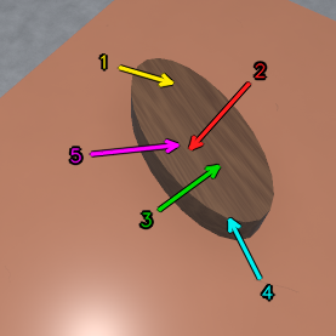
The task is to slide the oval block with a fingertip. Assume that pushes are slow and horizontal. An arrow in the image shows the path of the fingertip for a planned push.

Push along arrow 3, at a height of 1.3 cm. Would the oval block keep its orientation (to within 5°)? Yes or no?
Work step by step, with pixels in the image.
The push goes from (159, 209) to (217, 166).
In the image, it goes mostly right.
The center of mass is at (194, 142).
The push's line passes below the center of mass.
Pushing right, below the center of mass, turns it counterclockwise.
Answer: No
